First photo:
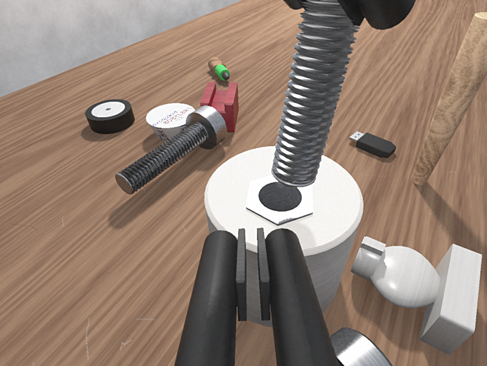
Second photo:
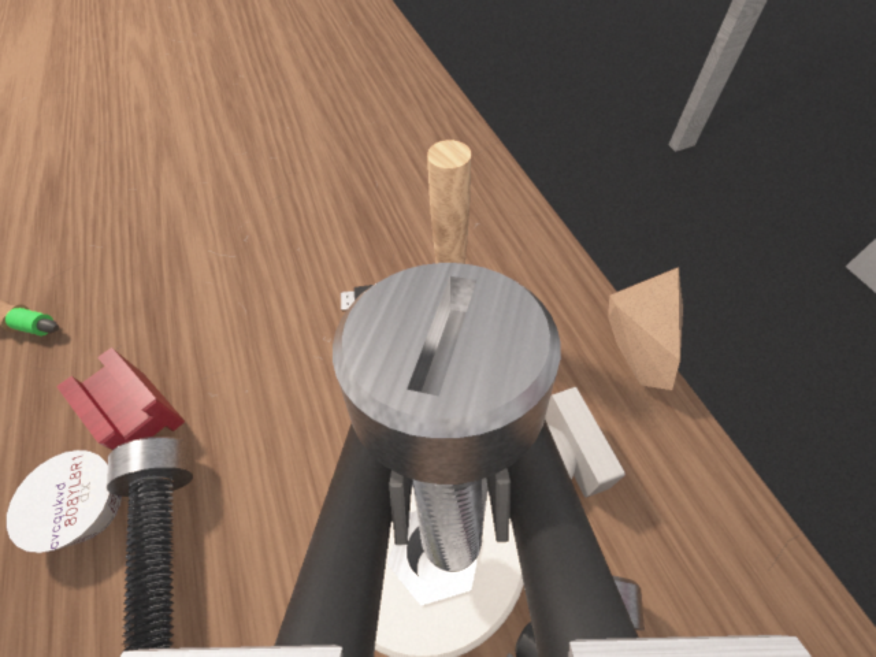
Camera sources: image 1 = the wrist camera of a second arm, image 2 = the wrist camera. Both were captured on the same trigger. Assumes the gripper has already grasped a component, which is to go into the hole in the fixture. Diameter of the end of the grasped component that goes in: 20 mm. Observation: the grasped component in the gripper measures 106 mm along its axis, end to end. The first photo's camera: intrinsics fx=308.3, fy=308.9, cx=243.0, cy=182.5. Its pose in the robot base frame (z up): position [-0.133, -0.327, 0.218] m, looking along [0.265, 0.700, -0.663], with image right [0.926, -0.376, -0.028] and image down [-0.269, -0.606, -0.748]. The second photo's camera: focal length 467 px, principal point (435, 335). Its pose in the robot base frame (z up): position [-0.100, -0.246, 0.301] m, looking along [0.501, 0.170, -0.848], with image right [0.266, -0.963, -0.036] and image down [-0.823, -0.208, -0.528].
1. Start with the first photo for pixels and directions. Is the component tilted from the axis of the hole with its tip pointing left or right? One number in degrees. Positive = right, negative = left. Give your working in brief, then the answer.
Tip at (292, 175)
50 mm back along its center line: (321, 53)
If it were straight, that would be at (304, 57)
The difference has a component of 17.3 px right
At about 3.07 px/mm, that's 17.3 / 3.07 = 5.6 mm
Its top leans asin(5.6 / 50) = 6° that way, so its tip points left
Final answer: -6
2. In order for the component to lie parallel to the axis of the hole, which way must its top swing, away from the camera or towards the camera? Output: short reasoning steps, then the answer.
If it were straight, the component would be seen about 50° from end-on
It's seen about 58° from end-on
Its top leans 58 - 50 = 8° away from the camera, so its tip points towards the camera
Final answer: towards
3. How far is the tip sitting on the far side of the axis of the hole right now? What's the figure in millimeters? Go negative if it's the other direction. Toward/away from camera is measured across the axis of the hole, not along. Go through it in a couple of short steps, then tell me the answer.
Tip at (292, 175), hole at (280, 195)
Gap along the axis ≈ 17.0 mm
Pushed straight in, it lands at (290, 202)
Its miss has a component of 6.0 px towards the camera
Scale that way ≈ 1.47 px/mm
Offset = 6.0 / 1.47 = 4.1 mm
Final answer: -4.1
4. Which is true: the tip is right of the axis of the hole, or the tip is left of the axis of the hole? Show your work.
Tip at (292, 175), hole at (280, 195)
Gap along the axis ≈ 17.0 mm
Pushed straight in, it lands at (290, 202)
Its miss has a component of 10.6 px right
Scale that way ≈ 2.12 px/mm
Offset = 10.6 / 2.12 = 5.0 mm
Final answer: right
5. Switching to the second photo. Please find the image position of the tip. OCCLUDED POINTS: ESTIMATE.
(452, 542)
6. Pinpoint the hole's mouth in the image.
(434, 550)
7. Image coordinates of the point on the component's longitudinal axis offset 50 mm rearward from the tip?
(450, 477)
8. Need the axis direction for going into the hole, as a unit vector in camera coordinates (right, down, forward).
[0.04, 0.53, 0.85]
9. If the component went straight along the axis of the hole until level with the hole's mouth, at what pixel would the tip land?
(452, 549)
